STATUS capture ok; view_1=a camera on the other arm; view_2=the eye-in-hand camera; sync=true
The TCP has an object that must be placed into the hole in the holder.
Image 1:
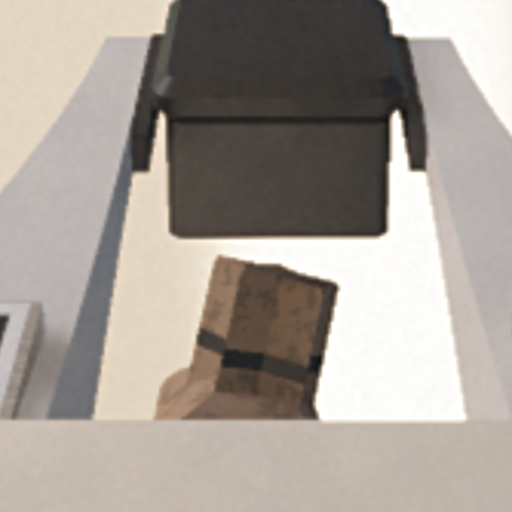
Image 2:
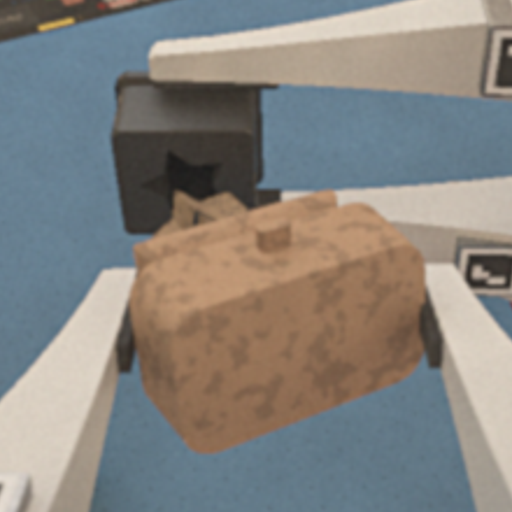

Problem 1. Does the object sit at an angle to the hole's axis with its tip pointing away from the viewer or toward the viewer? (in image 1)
away
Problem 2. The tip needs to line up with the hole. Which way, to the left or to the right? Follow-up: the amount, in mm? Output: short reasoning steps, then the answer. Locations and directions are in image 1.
Tip at [279, 271], hole at [278, 180]
Gap along the axis ≈ 13.8 mm
Pushed straight in, it lands at [279, 189]
Its miss has a component of 0.8 px to the right
Scale that way ≈ 6.88 px/mm
Offset = 0.8 / 6.88 = 0.1 mm
=> 0.1 mm left
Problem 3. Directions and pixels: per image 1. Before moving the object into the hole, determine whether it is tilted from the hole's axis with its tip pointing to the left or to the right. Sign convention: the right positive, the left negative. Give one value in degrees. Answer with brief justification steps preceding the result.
Tip at [279, 271]
20 mm back along its center line: [249, 408]
If it were straight, that would be at [279, 382]
The difference has a component of 29.1 px to the left
At about 6.68 px/mm, that's 29.1 / 6.68 = 4.4 mm
Its back end leans asin(4.4 / 20) = 13° that way, so its tip points to the right
=> 13
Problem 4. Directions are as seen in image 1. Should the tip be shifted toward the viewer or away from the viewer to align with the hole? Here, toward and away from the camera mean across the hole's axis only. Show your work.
Image 1: tip at [279, 271], hole at [278, 180]
Image 2: tip at [193, 226], hole at [186, 185]
Let g be the gap along the axis, d the offset away from image 1's camera, and s the offset to the right in image 1
s ≈ 0.1 mm
In image 1 it looks 13.1 mm out along the axis: 0.86 g - 0.51 d = 13.1
In image 2 it looks 2.5 mm across the axis (right is positive): -0.99 d + 0.15 s = 2.5
Solving: g = 13.7 mm, d = -2.5 mm
=> away
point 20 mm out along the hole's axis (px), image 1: [278, 296]
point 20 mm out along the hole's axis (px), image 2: [179, 245]
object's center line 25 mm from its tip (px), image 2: [243, 278]
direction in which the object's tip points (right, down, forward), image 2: [-0.45, -0.37, 0.81]
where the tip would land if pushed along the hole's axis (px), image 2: [197, 185]
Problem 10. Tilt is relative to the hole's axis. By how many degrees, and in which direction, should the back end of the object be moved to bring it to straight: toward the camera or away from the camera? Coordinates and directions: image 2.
18°, away from the camera
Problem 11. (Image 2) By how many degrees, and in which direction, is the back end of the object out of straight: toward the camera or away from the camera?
18°, toward the camera
